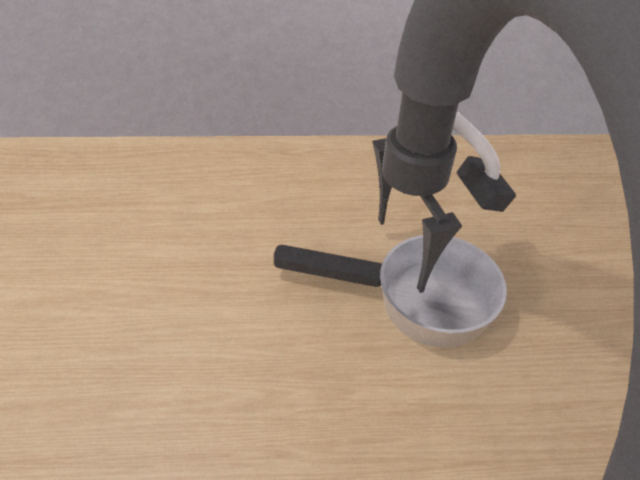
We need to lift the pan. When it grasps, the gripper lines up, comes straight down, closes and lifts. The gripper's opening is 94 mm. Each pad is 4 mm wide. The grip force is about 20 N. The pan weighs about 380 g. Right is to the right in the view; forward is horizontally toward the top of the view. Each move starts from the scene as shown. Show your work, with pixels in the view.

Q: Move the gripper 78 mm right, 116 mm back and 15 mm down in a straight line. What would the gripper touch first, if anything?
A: Path of the gripper's tip: (399, 254) to (487, 356)
Height above the table: 23 mm to 8 mm
After 43 mm, a finger hits the pan at (409, 239).
Answer: The pan

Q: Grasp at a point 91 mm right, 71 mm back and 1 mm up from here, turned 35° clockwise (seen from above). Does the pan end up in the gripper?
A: Open fingertips: (491, 347) and (500, 274)
Their height above the table: 24 mm
Way in: clear.
The fingers overlap it by 13 mm from their tips.
They only catch its edge, so the first finger pushes it aside.
Answer: No.

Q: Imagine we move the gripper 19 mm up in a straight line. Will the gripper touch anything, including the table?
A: Path of the gripper's tip: (399, 254) to (401, 243)
Height above the table: 23 mm to 42 mm
Nothing is in the way.
Answer: No.
